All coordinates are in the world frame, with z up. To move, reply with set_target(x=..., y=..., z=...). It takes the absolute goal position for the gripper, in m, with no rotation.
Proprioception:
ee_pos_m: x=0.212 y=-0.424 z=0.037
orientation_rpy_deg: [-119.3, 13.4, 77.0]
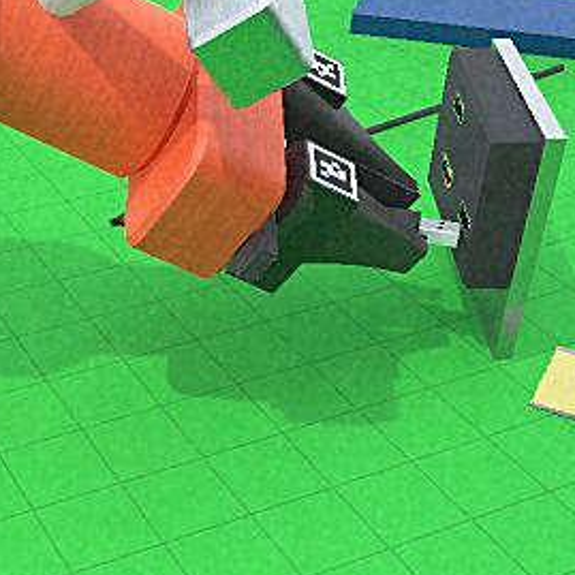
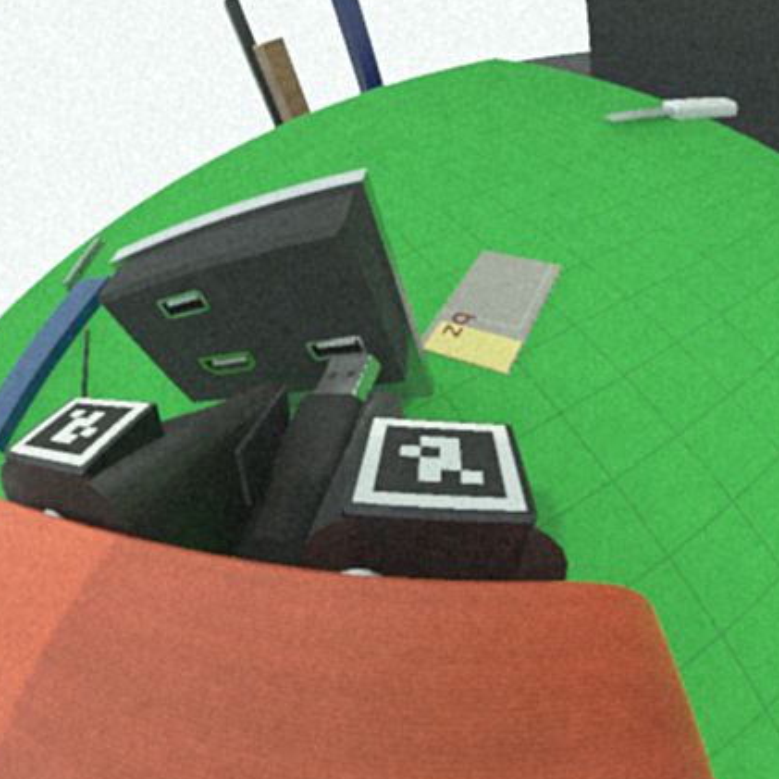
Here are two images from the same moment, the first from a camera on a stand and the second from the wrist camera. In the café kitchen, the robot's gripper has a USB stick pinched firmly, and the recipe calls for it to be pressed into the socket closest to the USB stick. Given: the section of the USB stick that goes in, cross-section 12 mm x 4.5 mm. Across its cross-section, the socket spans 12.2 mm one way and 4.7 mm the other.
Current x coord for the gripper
0.212 m
